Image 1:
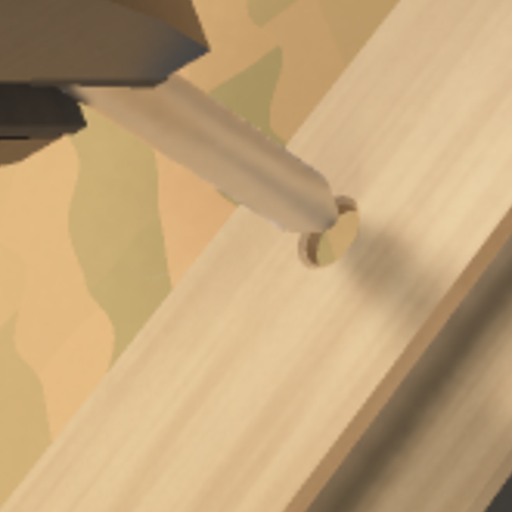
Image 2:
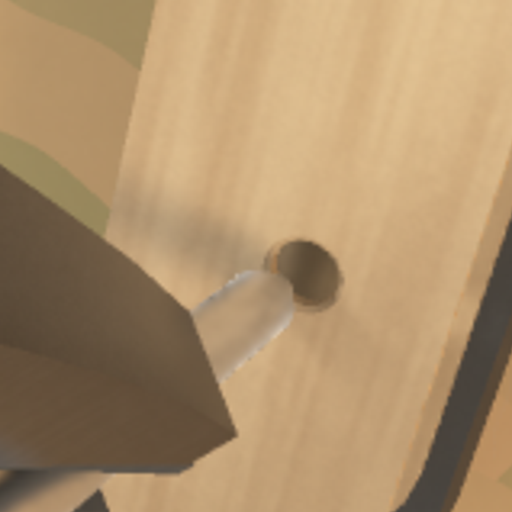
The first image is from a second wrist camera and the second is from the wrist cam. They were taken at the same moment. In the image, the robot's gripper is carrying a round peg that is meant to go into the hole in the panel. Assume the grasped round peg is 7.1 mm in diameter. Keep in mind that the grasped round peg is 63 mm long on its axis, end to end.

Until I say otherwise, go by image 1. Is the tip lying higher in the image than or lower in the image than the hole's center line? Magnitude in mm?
higher, 1.1 mm
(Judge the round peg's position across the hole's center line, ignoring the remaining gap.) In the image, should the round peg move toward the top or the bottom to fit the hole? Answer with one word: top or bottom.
bottom
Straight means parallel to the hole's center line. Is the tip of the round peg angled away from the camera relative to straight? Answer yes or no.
yes
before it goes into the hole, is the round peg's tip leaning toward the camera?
no
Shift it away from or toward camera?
Away
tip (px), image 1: (326, 218)
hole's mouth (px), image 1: (328, 232)
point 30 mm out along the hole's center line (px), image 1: (112, 99)
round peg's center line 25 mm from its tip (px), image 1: (160, 107)
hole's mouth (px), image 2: (303, 275)
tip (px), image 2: (278, 288)
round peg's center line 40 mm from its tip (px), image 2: (73, 452)
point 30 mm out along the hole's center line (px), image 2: (192, 387)
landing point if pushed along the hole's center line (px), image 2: (286, 280)
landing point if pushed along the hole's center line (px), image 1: (342, 228)
